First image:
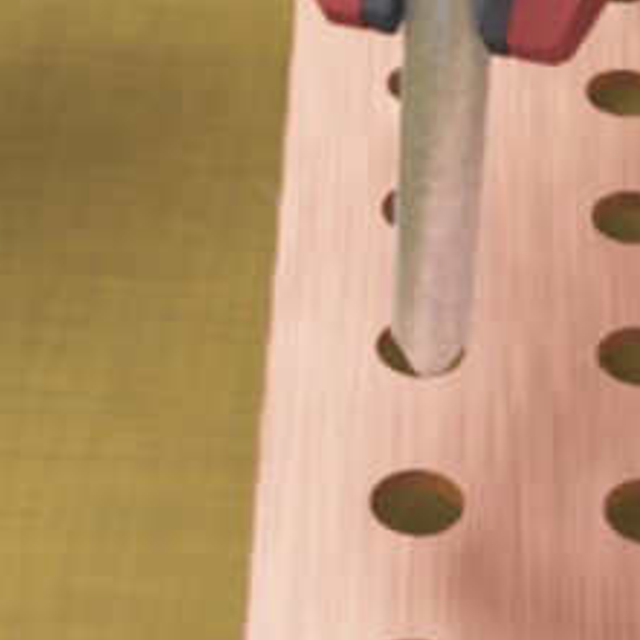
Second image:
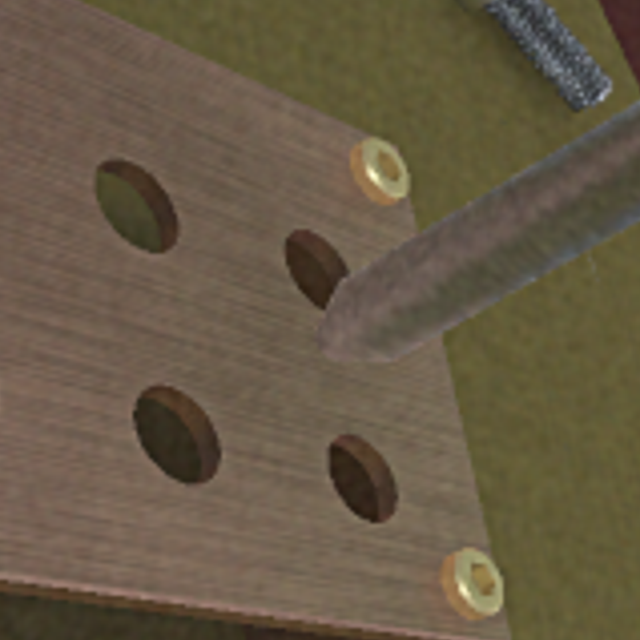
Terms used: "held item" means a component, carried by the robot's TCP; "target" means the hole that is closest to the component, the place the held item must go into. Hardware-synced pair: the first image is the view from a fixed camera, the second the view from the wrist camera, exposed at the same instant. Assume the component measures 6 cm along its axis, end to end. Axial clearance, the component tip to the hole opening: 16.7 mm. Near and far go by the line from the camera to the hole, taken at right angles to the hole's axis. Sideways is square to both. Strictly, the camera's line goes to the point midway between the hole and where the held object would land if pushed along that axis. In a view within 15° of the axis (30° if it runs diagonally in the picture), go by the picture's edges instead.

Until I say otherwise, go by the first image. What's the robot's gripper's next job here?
It's lined up and straight, so slide it straight in.
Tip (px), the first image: (429, 364)
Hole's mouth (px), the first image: (417, 502)
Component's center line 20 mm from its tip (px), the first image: (440, 179)
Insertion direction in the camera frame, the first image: [-0.05, 0.72, 0.69]
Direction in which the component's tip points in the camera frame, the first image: [-0.05, 0.72, 0.69]
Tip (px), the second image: (329, 342)
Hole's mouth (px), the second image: (178, 434)
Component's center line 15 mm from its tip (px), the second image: (478, 255)
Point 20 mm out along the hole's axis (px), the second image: (361, 328)
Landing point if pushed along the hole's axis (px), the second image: (178, 429)
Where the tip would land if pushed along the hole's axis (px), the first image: (422, 503)
